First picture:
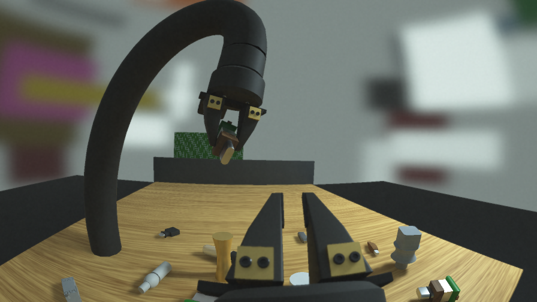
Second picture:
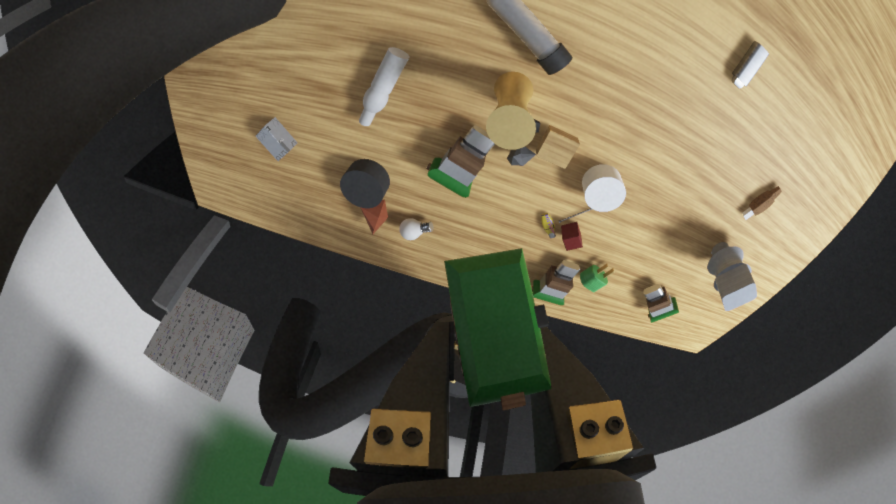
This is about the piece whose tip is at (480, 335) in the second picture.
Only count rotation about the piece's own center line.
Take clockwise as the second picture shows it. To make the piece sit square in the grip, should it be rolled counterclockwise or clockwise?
Clockwise
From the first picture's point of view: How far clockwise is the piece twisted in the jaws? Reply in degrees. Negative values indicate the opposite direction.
10
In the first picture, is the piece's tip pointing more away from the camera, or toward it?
Toward
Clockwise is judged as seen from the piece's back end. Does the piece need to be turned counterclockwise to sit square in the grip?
No
